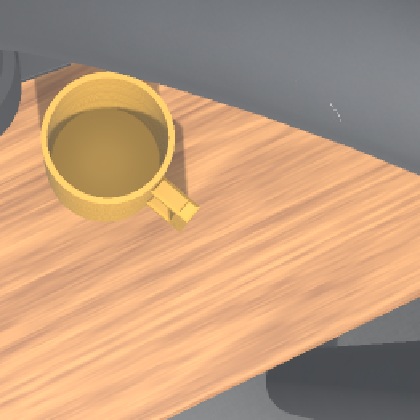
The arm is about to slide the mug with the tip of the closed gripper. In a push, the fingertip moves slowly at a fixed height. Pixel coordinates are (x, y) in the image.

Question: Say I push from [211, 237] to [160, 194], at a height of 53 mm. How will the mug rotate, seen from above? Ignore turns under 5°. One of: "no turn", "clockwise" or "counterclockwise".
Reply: no turn
